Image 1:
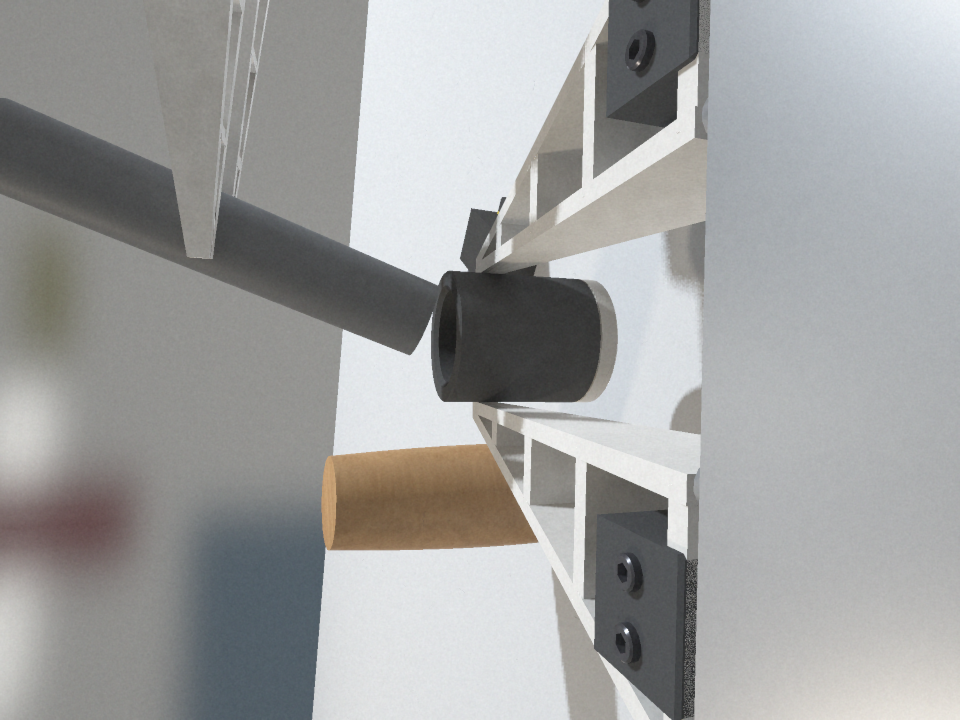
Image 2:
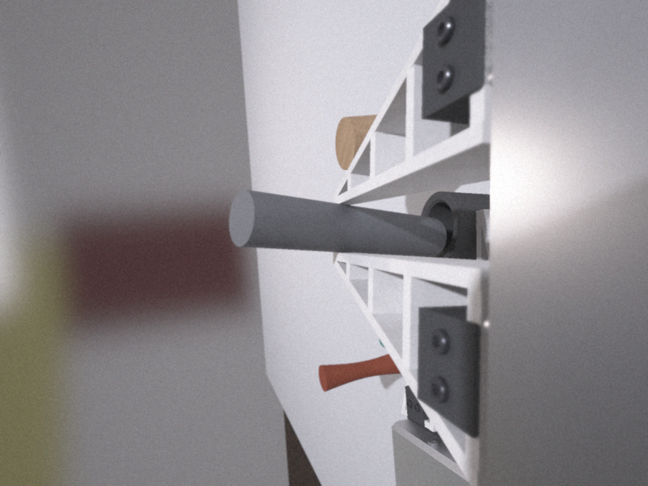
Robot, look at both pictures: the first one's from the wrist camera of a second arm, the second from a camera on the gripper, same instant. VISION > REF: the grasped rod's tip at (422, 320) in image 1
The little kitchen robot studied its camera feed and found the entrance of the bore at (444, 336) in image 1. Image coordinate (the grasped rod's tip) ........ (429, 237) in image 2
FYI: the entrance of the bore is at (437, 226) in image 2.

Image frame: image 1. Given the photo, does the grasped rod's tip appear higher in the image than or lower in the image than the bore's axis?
Higher

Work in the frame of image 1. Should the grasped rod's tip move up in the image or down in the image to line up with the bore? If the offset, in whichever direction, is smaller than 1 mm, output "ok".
Down

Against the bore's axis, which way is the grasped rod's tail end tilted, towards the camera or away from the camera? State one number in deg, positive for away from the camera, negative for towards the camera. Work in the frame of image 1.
1

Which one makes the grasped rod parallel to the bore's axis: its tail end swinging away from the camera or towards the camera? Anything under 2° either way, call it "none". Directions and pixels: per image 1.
none

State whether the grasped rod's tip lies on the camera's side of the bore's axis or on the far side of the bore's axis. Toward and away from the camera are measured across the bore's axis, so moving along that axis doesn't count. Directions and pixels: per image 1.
Camera's side

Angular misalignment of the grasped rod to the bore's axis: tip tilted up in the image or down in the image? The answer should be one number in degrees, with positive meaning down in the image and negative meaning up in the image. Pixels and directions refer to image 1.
20

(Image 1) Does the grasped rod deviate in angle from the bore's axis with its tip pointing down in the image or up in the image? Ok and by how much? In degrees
Down, 20°
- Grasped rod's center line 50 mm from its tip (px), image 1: (219, 235)
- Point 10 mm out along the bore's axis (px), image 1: (405, 335)
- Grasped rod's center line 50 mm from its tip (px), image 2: (348, 229)
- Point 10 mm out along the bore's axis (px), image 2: (419, 226)
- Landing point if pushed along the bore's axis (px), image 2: (442, 237)
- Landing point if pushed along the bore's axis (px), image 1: (449, 321)
